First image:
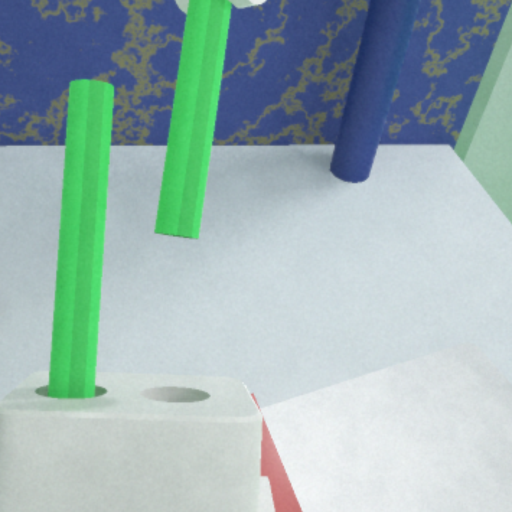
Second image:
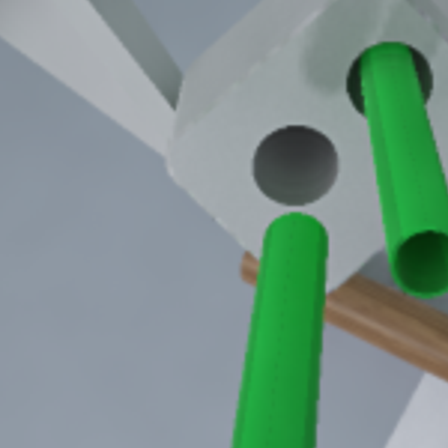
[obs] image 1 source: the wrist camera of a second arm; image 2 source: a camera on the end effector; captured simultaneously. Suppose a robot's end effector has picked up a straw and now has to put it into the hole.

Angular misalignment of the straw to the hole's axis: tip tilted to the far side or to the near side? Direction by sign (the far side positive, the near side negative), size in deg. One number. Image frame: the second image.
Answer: -4.1

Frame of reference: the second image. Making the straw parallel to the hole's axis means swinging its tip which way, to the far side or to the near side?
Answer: Far side

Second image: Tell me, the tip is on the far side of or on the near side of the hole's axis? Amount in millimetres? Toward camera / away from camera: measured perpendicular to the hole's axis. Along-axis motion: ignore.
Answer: Near side, 1.9 mm

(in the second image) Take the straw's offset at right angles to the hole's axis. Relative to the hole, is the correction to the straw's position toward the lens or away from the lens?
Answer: Away from the lens

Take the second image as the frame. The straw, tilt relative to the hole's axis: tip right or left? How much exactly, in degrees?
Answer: Right, 3.4°

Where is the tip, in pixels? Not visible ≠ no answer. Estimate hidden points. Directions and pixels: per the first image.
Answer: [176, 235]

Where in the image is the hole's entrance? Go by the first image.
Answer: [175, 394]

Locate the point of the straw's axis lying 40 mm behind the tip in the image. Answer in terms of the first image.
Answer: [208, 18]

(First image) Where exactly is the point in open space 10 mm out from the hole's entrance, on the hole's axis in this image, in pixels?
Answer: [178, 335]

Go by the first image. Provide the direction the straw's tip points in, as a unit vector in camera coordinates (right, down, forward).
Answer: [-0.14, 0.98, -0.11]

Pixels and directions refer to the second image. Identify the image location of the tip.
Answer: [296, 241]

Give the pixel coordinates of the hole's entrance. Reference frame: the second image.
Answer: [295, 166]

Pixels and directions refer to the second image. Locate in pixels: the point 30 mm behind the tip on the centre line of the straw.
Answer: [278, 400]

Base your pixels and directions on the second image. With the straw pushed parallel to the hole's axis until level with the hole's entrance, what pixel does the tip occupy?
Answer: [295, 153]

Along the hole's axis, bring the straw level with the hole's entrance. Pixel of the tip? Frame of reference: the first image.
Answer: [167, 395]
